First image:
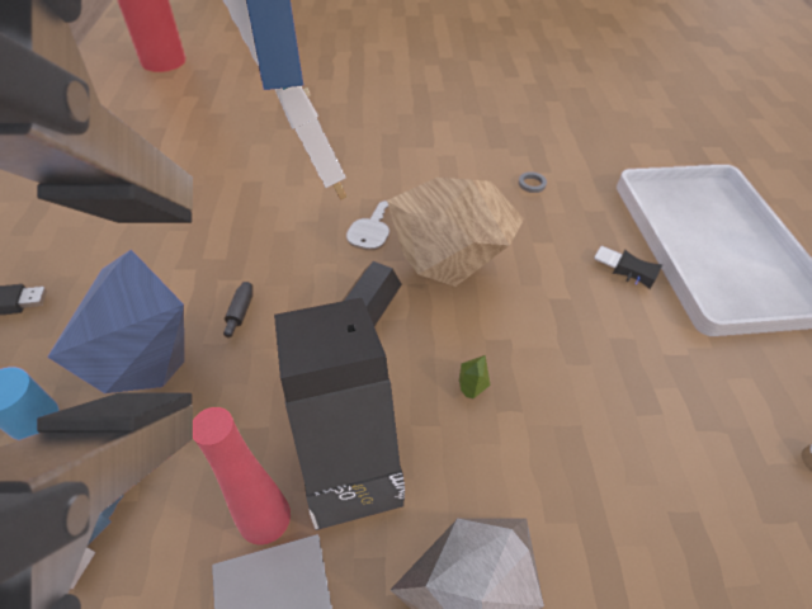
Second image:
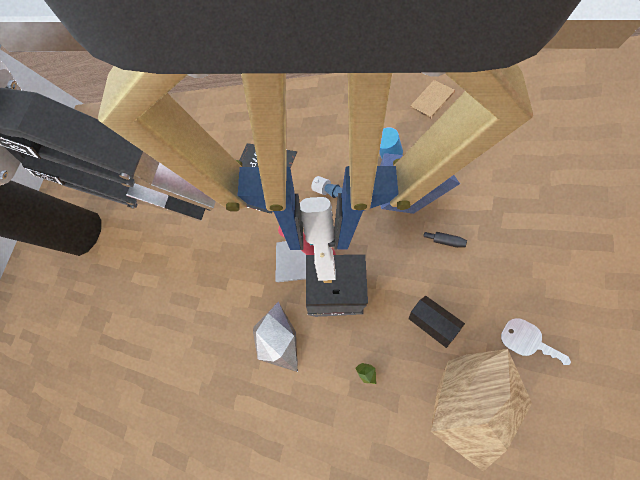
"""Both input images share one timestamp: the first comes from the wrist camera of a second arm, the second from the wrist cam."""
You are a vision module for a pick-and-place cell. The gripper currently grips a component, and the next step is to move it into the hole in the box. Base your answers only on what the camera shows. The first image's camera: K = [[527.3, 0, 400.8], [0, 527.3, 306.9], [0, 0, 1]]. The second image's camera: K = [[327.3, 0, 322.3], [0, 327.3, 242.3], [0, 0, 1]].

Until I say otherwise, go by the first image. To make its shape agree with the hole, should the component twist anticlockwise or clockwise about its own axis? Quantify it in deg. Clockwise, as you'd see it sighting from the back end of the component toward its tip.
Can't tell exactly from this view: somewhere between 29 deg clockwise and 7 deg anticlockwise. I'd look again from closer, or from another side.
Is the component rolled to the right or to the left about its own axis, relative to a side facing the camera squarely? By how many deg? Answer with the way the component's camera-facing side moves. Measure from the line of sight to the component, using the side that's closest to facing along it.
Hard to tell from this view: somewhere between 13 deg left and 26 deg right. A closer look or another angle would help.
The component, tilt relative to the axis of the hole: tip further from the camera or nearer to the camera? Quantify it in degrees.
further, 8 deg
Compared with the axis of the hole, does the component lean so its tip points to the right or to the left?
right
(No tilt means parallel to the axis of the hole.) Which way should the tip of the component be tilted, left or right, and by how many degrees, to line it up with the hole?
Left, 18 degrees
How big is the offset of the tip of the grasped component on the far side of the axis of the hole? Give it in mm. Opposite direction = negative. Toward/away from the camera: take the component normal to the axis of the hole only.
-7.8
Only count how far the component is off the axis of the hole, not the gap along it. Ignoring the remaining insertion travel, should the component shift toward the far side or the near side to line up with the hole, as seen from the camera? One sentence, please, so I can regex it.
It should shift toward the far side.
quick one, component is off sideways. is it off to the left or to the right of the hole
to the right
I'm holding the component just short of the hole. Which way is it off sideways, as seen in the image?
Right.
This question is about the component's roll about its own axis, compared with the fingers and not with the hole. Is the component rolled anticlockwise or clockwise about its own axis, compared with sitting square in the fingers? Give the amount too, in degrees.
Hard to tell from this view: probably between 10 deg clockwise and 26 deg anticlockwise. A closer look or another angle would help.
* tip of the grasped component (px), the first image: (342, 195)
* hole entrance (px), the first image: (351, 328)
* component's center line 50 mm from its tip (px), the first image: (270, 53)
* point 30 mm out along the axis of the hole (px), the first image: (341, 263)
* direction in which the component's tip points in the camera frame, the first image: [0.36, 0.71, 0.61]
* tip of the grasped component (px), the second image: (327, 281)
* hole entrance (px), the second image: (336, 291)
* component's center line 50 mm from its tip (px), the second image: (319, 231)
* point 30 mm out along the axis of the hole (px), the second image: (338, 284)
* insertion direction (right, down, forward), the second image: [-0.01, 0.31, 0.95]
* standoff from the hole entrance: 59.1 mm
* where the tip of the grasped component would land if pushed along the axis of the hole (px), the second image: (326, 295)
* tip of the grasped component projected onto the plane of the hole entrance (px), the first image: (362, 336)
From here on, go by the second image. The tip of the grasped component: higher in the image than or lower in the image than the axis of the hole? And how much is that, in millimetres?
lower, 3.4 mm
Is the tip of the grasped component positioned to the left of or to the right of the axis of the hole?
left
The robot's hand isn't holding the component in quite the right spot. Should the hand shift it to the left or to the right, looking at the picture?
It should shift it to the right.
